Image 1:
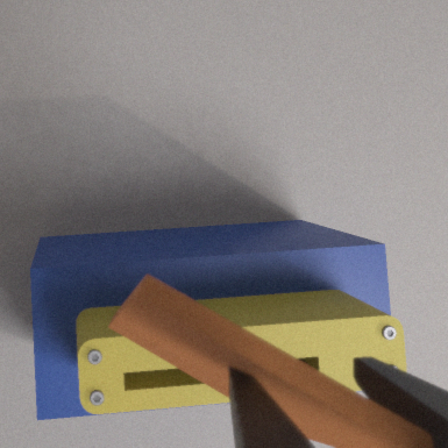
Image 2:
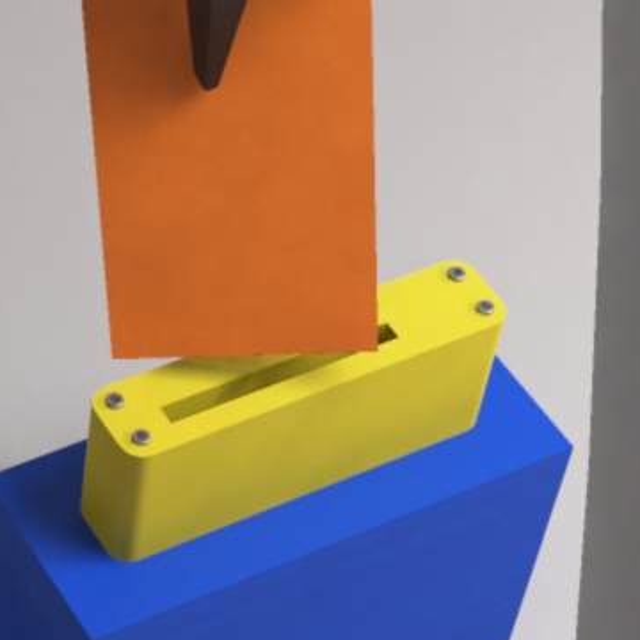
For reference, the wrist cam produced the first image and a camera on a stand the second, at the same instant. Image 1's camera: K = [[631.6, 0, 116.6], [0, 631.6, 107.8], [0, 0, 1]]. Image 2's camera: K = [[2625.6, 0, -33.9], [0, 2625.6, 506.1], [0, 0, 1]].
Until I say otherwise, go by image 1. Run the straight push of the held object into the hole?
No. Swing the held object's back end 18° toward the bottom of the picture, pivoting on its tip. Twist it 33° anticlockwise, as seen from its back end. Move the held object 0.0095 m to the right and 0.0032 m toward the bottom of the picture. Then guide it straight in.
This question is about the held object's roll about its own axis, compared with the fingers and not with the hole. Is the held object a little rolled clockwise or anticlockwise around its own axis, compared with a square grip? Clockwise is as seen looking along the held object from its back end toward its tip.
Clockwise
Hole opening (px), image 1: (222, 373)
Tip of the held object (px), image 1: (199, 372)
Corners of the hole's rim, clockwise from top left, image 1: (123, 372), (318, 356), (319, 373), (124, 390)
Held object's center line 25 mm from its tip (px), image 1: (216, 373)
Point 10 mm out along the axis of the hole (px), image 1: (230, 384)
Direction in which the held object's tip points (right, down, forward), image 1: [-0.06, 0.38, 0.92]
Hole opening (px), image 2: (280, 372)
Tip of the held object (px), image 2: (244, 351)
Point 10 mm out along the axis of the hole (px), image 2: (286, 344)
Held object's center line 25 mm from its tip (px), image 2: (239, 260)
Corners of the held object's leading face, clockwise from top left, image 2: (113, 350), (378, 343), (378, 352), (112, 359)
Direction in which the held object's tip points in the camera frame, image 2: [0.10, 0.82, 0.56]
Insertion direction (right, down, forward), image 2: [-0.03, 0.63, 0.78]
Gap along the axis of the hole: 0.0081 m
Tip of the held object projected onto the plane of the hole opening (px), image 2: (240, 373)
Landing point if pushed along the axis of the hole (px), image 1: (194, 364)
